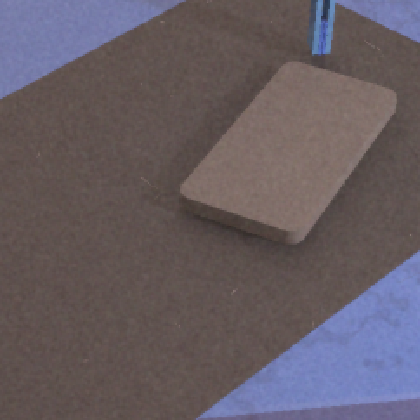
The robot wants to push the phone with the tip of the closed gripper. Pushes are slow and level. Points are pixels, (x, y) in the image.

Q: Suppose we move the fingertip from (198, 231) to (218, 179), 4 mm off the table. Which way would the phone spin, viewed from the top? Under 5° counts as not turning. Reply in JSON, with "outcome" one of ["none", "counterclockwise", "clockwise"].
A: {"outcome": "clockwise"}
